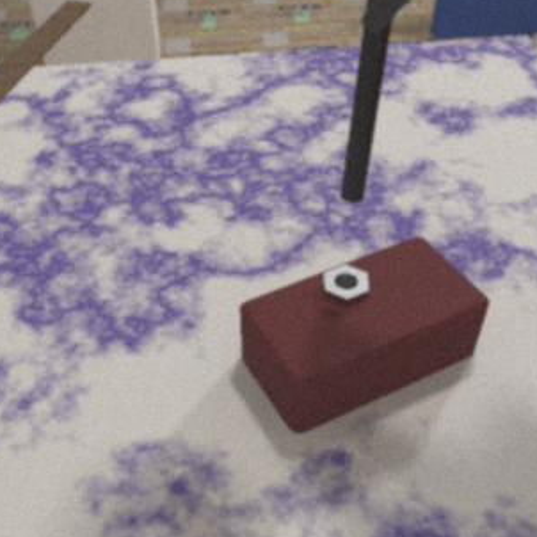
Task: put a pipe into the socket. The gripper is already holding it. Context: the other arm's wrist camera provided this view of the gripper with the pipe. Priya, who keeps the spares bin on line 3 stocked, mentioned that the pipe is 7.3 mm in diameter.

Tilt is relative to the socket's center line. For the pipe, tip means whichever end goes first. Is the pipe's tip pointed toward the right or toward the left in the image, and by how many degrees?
Toward the left, 2.2°
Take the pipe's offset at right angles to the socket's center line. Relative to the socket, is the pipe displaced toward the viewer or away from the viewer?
Away from the viewer
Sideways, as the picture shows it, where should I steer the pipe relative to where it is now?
Further right
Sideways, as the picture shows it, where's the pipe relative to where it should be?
Too far left
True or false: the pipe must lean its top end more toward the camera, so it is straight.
True
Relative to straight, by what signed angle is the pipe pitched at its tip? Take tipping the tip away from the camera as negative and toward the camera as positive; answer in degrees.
+9.8°
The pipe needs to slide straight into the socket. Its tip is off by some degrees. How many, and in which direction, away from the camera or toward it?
9.8 degrees, toward the camera.
